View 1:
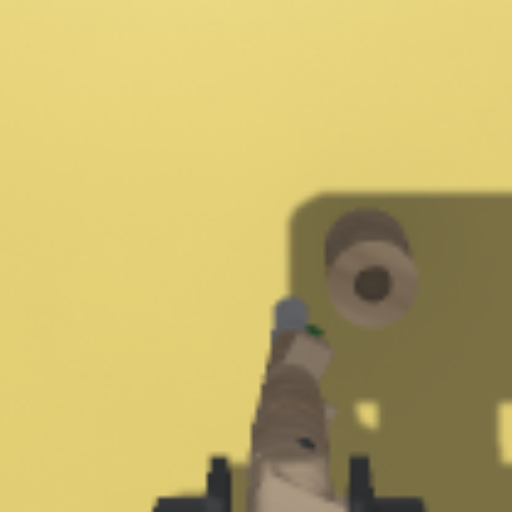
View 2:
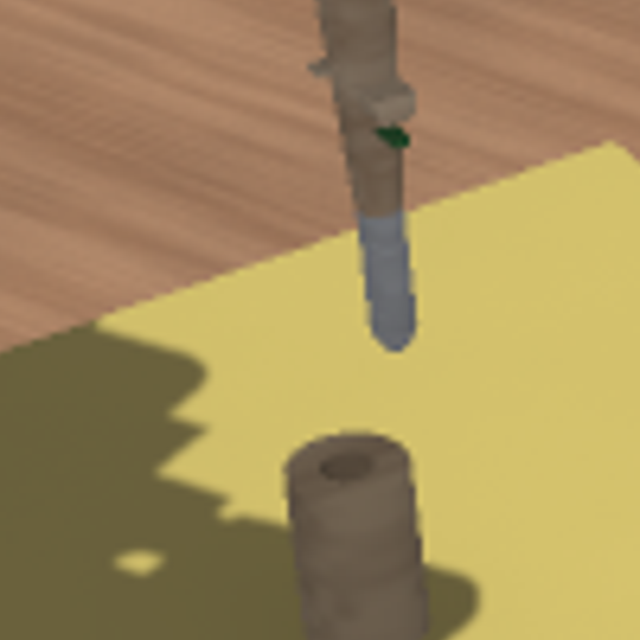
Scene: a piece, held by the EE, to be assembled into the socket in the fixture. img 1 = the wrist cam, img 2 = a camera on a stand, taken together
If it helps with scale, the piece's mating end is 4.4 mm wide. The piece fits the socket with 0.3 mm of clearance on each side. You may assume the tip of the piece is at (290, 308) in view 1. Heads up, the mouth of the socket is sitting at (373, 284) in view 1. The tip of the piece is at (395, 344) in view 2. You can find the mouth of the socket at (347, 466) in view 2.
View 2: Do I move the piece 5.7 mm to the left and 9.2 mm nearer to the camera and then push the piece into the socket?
Yes. It's already straight, so go ahead.
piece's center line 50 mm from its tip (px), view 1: (289, 472)
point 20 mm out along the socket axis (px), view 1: (383, 333)
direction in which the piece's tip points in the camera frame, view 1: [0.00, -0.33, 0.95]
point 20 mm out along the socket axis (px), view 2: (324, 282)
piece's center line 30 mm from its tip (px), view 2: (362, 63)
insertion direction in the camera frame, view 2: [-0.03, 0.81, 0.59]
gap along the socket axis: 7.0 mm
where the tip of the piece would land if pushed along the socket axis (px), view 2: (403, 407)
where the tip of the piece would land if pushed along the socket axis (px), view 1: (290, 292)
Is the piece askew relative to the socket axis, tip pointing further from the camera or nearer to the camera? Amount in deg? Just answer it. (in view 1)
0 deg
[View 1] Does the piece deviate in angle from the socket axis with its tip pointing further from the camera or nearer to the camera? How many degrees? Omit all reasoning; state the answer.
0 deg
